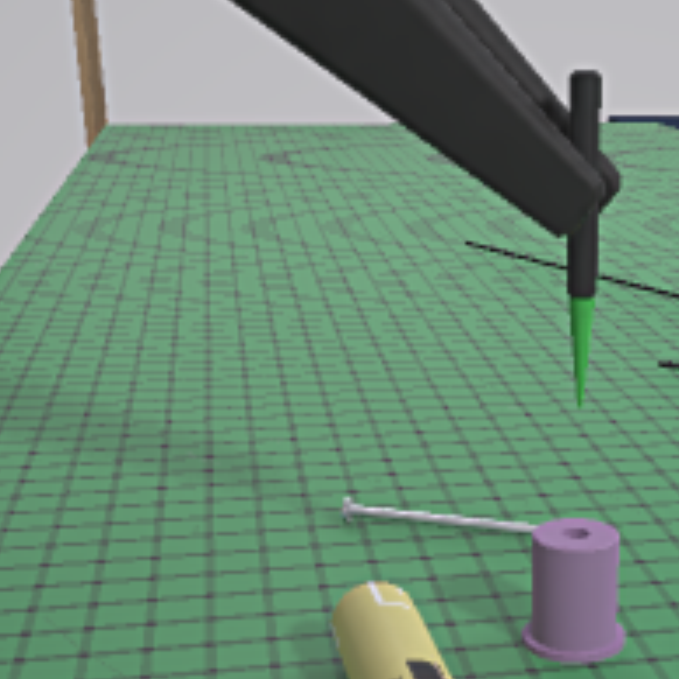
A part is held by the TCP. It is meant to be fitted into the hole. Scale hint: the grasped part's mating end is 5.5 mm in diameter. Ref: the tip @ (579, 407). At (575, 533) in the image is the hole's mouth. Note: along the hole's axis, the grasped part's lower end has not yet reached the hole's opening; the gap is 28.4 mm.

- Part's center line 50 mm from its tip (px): (584, 159)
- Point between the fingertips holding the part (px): (595, 211)
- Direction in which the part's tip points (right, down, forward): [-0.01, 0.93, 0.37]
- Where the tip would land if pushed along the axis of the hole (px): (576, 533)
